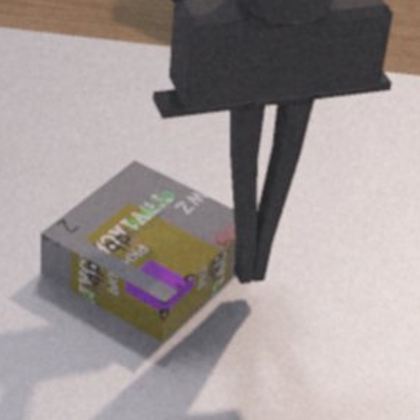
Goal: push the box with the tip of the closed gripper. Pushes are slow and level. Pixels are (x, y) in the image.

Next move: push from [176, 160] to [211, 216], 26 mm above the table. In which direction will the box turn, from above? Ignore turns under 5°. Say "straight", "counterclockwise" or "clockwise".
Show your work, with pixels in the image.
In the image, it goes mostly down.
The center of mass is at [147, 246]. Projected to the push's height, it's at [148, 232].
The push's line passes right of the center of mass.
Pushing down, right of the center of mass, turns it clockwise.
Answer: clockwise
